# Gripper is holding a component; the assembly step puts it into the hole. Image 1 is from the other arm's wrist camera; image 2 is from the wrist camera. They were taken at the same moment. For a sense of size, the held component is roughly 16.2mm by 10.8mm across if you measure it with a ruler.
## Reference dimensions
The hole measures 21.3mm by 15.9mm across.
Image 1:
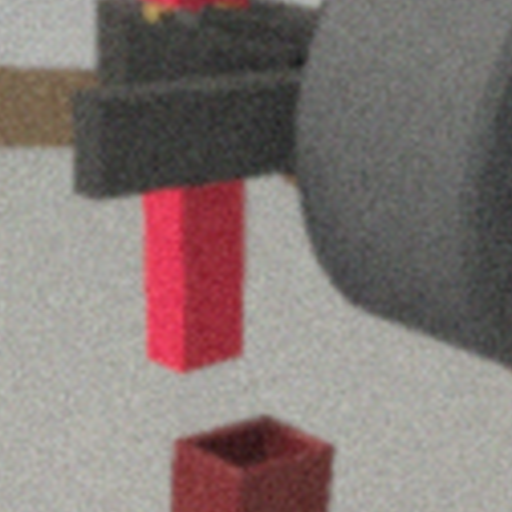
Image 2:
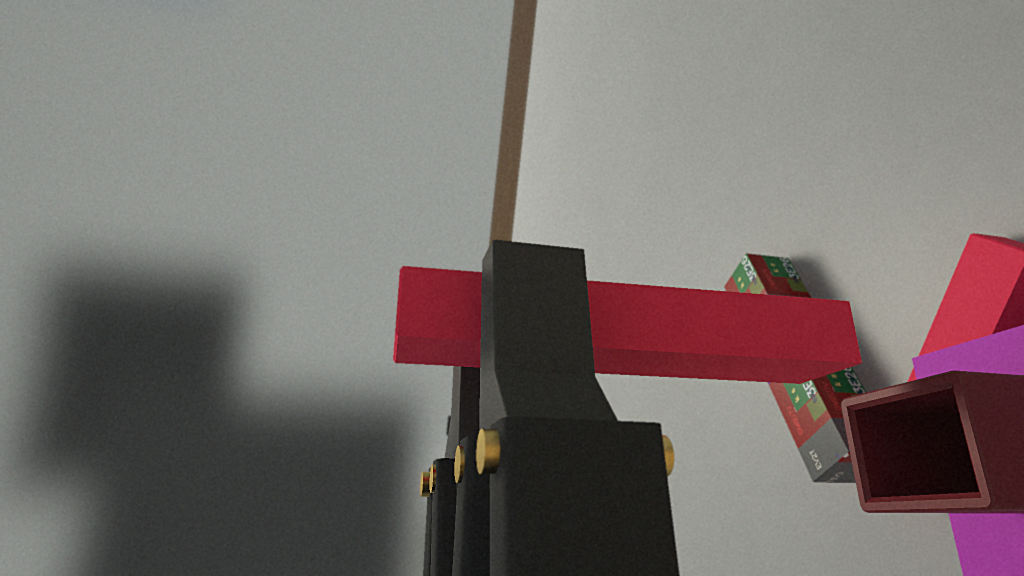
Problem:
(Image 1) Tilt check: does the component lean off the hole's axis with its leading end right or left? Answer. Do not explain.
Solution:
Right
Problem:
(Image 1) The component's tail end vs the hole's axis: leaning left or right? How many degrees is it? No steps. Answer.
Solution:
2.1 degrees left
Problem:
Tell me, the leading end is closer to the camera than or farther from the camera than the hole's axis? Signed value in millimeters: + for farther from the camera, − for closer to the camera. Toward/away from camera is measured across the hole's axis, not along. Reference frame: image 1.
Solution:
+12
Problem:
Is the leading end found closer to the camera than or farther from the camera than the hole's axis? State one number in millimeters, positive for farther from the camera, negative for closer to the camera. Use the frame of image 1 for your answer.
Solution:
+12
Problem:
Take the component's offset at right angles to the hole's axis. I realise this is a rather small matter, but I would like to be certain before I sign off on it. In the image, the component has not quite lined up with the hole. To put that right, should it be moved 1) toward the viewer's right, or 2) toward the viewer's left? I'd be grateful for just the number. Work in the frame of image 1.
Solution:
1
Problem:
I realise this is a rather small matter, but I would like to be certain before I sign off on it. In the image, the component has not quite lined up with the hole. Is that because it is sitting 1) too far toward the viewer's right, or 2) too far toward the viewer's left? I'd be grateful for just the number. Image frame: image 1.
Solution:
2
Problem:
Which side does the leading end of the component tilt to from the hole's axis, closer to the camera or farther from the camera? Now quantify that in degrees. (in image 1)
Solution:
1.7 degrees farther
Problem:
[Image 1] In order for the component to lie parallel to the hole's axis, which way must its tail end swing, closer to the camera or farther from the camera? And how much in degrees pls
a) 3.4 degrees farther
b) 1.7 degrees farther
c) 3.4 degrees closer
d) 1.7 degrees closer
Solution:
b
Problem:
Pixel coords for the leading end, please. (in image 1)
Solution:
(195, 358)
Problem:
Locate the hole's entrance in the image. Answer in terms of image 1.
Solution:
(254, 442)
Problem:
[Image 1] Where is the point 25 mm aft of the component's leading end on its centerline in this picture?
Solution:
(194, 228)
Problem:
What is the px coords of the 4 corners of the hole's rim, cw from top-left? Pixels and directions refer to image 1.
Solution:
(187, 440), (265, 419), (320, 444), (242, 467)
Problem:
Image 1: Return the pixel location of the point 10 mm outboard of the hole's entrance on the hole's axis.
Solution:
(257, 393)
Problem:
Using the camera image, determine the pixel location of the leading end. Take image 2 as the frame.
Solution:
(825, 344)
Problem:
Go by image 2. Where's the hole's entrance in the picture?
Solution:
(905, 446)
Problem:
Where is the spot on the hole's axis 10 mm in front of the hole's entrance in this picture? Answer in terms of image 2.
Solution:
(855, 444)
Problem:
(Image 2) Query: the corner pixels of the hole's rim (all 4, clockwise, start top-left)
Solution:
(850, 410), (948, 387), (974, 492), (867, 497)
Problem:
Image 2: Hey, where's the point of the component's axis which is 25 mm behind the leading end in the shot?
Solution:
(695, 336)
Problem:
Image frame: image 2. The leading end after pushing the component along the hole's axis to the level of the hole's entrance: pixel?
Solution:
(880, 348)
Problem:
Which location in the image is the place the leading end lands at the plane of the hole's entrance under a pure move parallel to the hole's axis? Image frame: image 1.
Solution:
(193, 415)
